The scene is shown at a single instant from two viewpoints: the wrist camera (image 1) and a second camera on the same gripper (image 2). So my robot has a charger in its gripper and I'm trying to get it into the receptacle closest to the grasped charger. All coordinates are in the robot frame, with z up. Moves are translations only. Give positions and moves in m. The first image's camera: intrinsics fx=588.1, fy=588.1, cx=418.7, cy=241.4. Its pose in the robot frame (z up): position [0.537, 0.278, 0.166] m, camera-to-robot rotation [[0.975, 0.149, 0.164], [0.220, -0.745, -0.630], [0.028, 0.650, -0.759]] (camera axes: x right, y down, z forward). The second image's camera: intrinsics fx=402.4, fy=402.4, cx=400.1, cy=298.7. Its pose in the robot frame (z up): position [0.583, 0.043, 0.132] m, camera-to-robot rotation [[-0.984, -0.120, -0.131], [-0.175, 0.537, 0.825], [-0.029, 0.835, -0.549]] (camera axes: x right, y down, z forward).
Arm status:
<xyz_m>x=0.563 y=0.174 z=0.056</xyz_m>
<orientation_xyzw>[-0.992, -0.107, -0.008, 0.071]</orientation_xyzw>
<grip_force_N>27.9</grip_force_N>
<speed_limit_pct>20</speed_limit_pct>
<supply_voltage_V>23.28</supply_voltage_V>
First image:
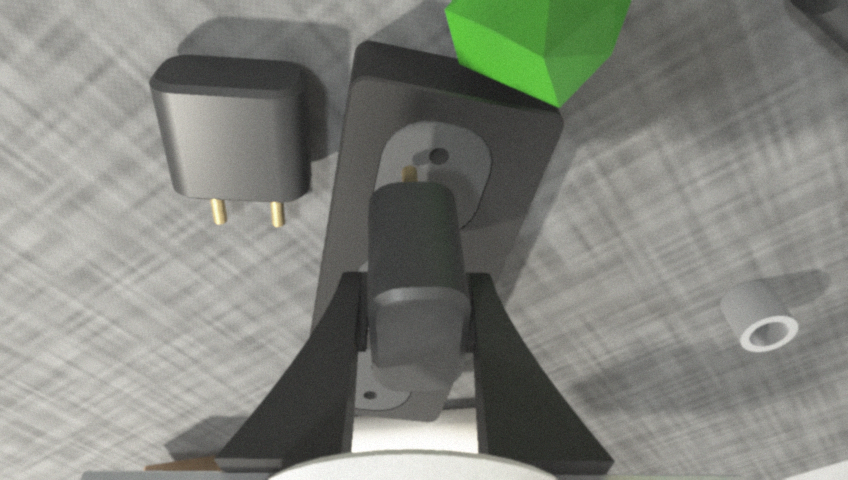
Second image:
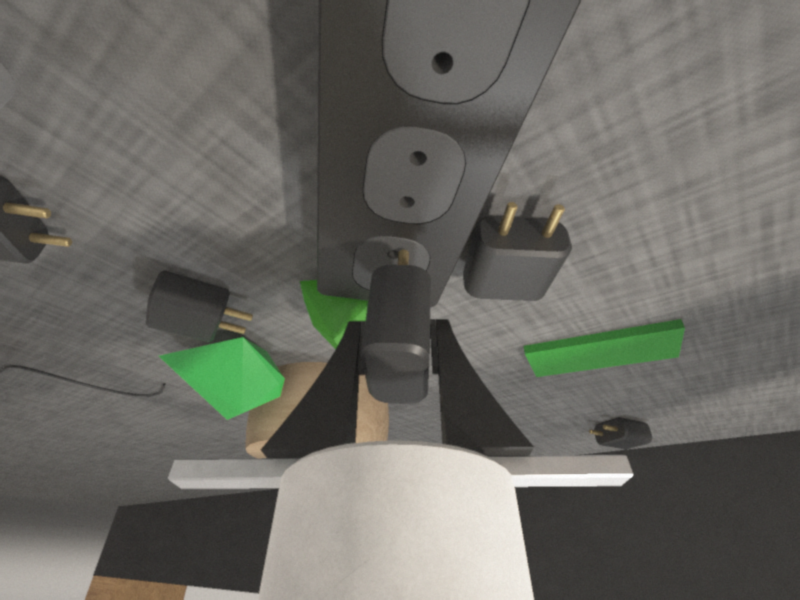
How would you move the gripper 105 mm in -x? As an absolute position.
x=0.458 y=0.174 z=0.056

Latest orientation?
[-0.992, -0.107, -0.008, 0.071]
